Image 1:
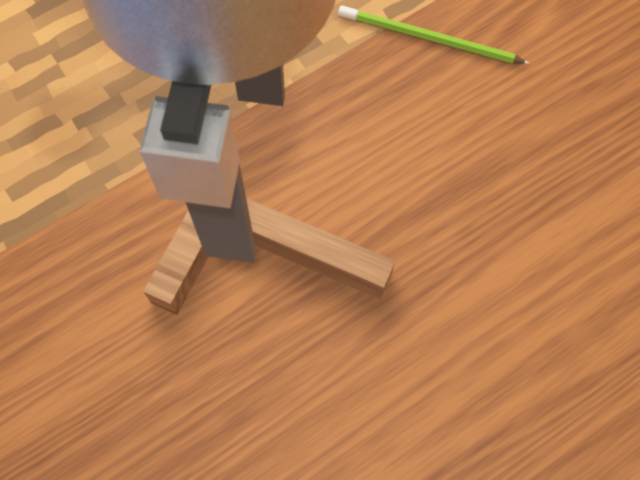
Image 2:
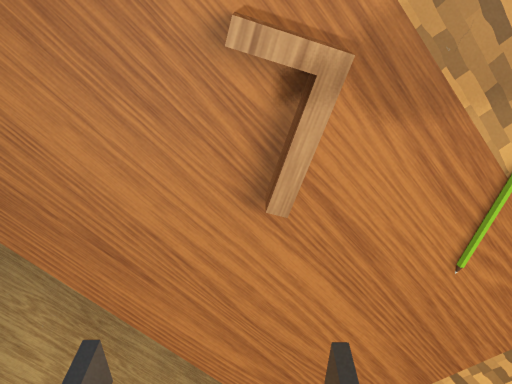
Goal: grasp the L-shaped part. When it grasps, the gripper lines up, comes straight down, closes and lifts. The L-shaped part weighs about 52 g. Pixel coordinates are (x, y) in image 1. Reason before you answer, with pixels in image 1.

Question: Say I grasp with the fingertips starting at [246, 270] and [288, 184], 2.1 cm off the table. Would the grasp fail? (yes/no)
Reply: Way in: clear.
The fingers overlap it by 0.4 cm from their tips.
Width at the pads: 1.7 cm
Once gripped, the pads press on it head-on.
Weight: about 52 g
Center of mass: [257, 246], 1.3 cm horizontally from the middle of where it's gripped
The pads can hold that.
Answer: no
